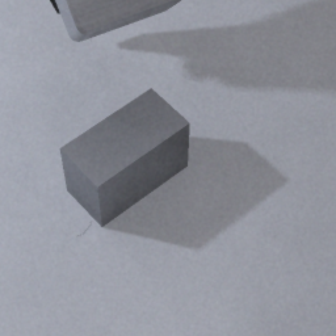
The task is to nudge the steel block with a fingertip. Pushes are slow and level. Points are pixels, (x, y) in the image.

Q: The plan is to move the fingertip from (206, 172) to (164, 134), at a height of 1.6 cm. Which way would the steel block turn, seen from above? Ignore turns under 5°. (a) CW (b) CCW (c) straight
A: b
